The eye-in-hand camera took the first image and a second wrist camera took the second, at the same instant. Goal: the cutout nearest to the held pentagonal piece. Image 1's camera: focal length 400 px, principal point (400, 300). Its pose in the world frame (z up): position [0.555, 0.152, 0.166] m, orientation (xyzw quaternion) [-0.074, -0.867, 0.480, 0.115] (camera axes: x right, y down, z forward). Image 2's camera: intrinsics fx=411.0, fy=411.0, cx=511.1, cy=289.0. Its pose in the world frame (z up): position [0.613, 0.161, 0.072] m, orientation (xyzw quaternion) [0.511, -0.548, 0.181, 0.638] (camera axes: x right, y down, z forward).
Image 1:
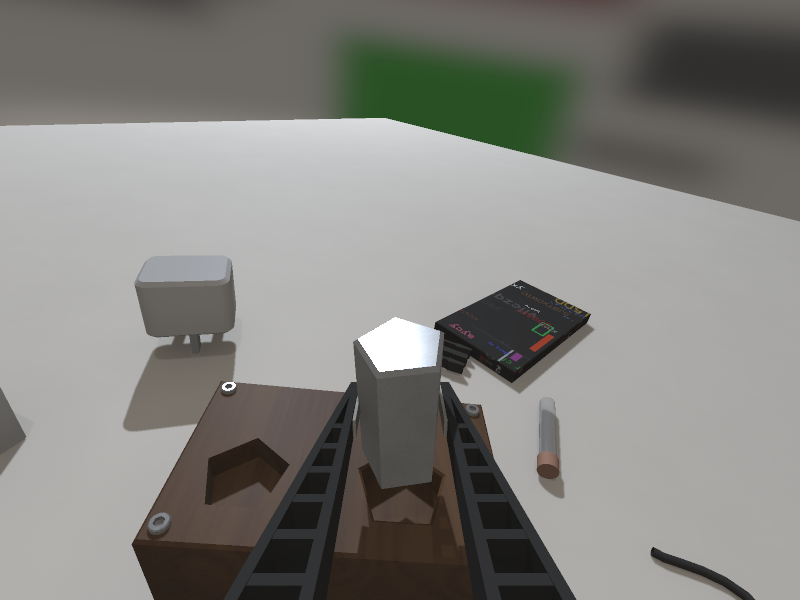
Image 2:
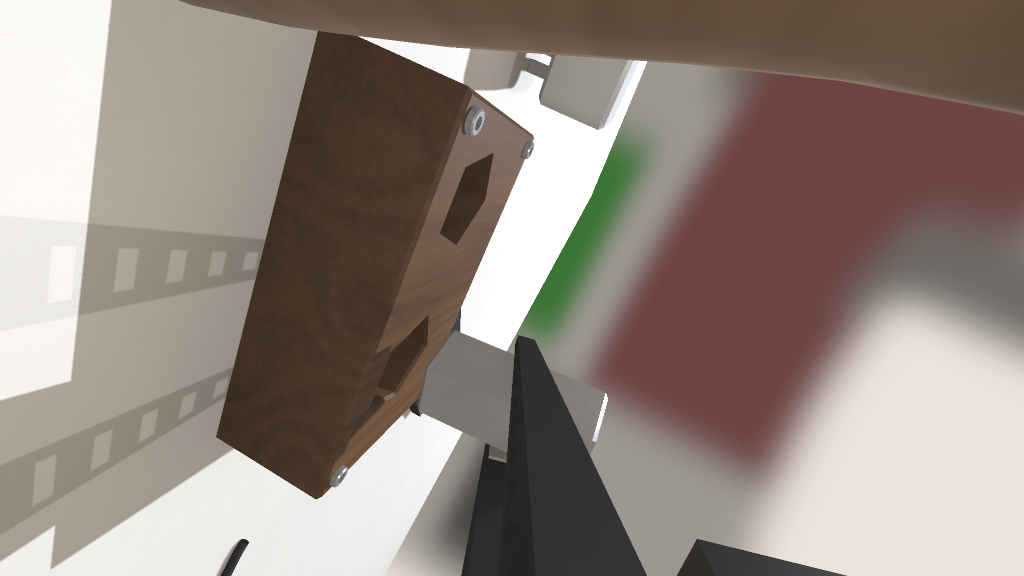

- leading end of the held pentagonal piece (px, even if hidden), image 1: (401, 457)
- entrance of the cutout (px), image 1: (402, 484)
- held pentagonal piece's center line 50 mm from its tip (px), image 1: (401, 348)
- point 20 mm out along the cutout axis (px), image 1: (410, 448)
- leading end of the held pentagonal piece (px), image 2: (438, 369)
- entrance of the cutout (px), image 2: (403, 362)
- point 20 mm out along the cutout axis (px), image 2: (458, 393)
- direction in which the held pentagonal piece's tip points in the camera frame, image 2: [-0.92, -0.35, 0.20]
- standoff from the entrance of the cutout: 10.1 mm
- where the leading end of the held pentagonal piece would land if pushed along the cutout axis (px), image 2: (411, 354)
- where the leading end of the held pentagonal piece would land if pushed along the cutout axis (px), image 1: (397, 475)

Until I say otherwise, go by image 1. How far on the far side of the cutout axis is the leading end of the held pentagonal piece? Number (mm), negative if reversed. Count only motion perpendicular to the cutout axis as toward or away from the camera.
3.4

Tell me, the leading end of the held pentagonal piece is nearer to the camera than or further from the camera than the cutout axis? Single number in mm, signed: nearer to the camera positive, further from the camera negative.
-3.4

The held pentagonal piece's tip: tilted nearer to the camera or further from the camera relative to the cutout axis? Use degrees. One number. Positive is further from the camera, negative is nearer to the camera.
4

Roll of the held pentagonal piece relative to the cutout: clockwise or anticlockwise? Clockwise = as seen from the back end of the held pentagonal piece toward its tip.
anticlockwise

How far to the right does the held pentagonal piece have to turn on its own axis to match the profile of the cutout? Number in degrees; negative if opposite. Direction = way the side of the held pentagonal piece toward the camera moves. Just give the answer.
-9

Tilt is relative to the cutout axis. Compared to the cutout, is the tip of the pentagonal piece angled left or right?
Right.

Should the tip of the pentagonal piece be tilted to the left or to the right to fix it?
The tip should be tilted to the left.
